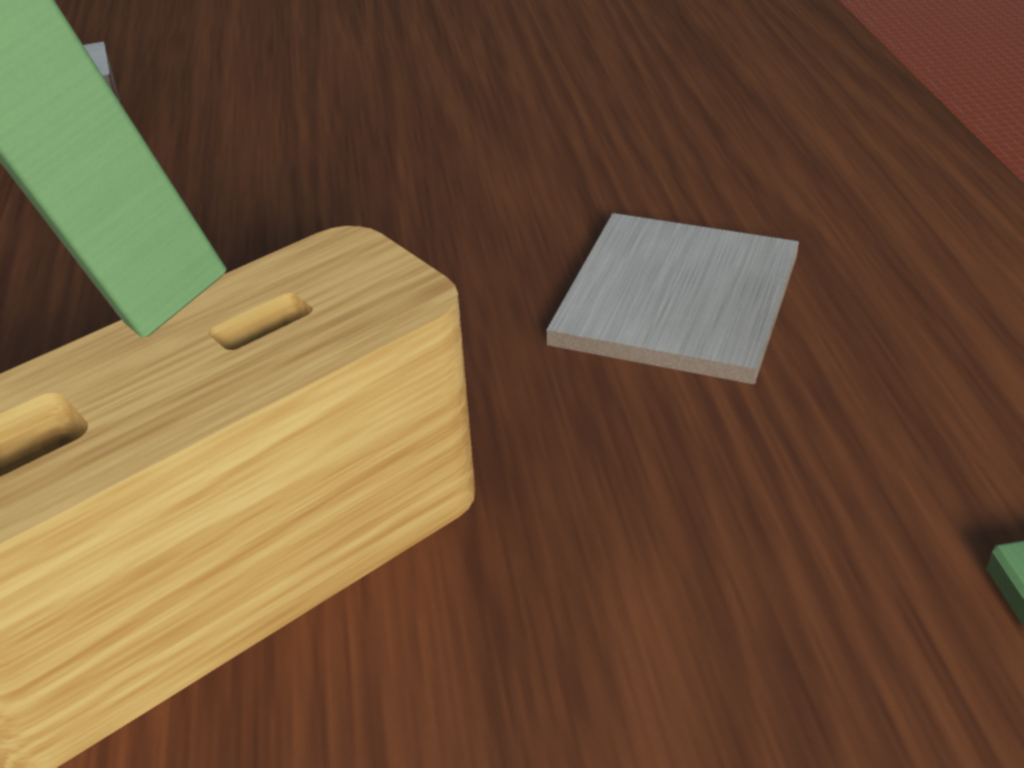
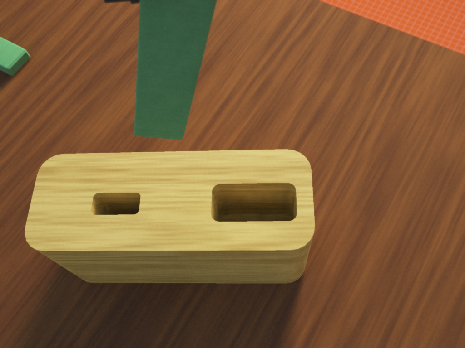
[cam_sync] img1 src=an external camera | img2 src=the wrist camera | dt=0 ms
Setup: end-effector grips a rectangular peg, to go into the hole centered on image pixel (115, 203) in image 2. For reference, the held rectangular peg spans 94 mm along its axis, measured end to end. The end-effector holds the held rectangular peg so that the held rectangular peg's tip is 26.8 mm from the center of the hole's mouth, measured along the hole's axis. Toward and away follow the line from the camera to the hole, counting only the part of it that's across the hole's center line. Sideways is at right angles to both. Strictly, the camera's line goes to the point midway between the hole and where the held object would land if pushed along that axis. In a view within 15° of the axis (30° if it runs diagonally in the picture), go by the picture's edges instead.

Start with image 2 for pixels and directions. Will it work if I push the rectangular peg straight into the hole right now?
Not yet. Tilt the rectangular peg's back end 13° left and 10° away from the camera, pivoting on its tip. Roll it 2° clockwise, as seen from its back end. Shift the rectangular peg 29.9 mm left and 4.2 mm toward the camera. Then slide it straight in.
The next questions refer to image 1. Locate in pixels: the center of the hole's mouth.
[261, 320]
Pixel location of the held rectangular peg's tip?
[178, 299]
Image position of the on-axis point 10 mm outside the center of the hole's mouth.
[252, 281]
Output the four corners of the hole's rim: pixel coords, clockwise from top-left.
[204, 330], [291, 290], [316, 310], [229, 352]
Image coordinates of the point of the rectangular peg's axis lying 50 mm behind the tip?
[11, 63]
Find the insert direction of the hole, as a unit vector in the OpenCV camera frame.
[0.04, 0.77, 0.63]
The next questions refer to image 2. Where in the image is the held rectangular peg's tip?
[159, 130]
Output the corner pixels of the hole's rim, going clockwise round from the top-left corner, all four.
[93, 193], [141, 192], [138, 214], [90, 214]
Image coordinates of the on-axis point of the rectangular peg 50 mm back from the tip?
[170, 47]
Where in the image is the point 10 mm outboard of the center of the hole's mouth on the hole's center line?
[108, 194]
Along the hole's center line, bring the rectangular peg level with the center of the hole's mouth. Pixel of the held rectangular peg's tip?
[172, 161]
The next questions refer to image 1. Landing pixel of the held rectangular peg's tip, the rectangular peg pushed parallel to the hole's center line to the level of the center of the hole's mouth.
[209, 415]
